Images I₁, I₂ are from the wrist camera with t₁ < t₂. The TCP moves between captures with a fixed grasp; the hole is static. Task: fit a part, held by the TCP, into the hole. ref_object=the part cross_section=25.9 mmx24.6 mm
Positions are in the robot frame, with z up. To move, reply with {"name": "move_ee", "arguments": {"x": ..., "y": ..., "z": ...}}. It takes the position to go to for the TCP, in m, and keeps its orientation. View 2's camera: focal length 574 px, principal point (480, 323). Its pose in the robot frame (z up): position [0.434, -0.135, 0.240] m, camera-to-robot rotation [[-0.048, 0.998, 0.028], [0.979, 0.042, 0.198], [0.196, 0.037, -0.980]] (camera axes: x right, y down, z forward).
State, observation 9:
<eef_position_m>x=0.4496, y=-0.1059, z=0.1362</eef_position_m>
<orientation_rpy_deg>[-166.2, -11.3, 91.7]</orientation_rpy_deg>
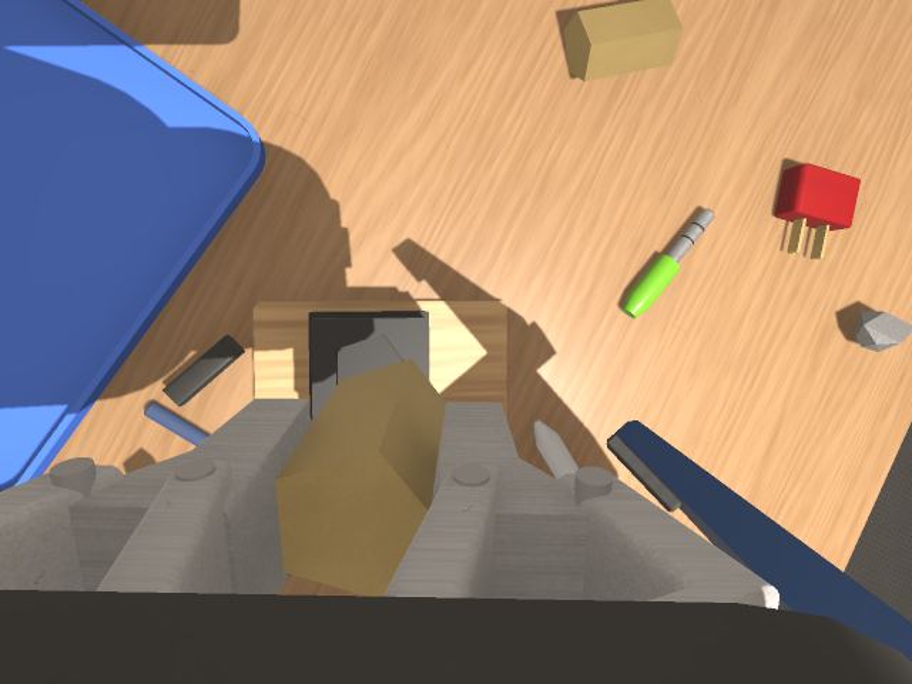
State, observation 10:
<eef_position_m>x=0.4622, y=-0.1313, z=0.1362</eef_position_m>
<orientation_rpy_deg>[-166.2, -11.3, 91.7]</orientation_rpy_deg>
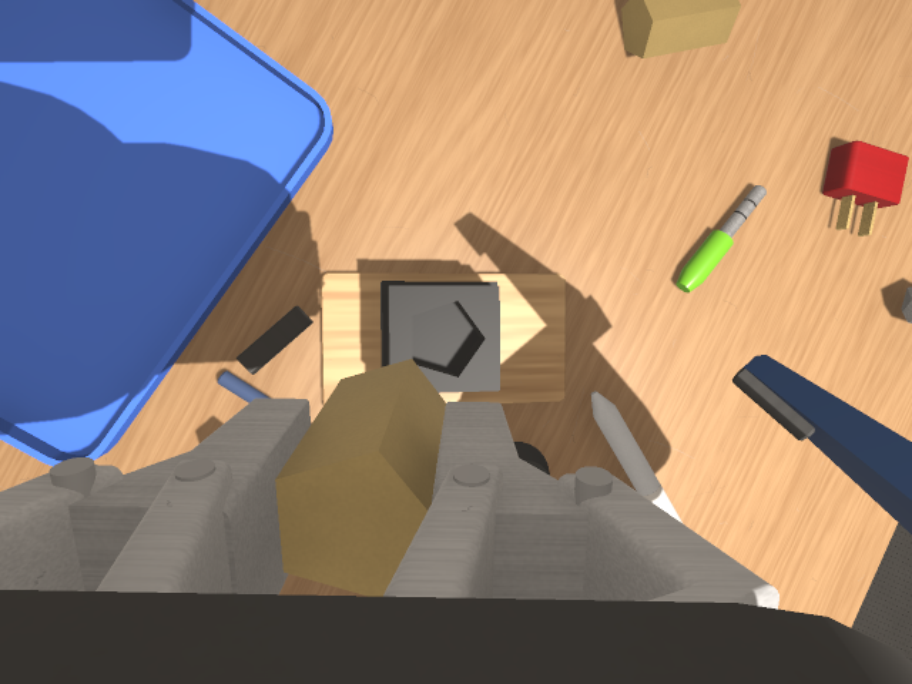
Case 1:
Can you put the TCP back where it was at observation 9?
{"name": "move_ee", "arguments": {"x": 0.4496, "y": -0.1059, "z": 0.1362}}
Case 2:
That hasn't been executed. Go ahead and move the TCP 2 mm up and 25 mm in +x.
{"name": "move_ee", "arguments": {"x": 0.4872, "y": -0.1313, "z": 0.1382}}
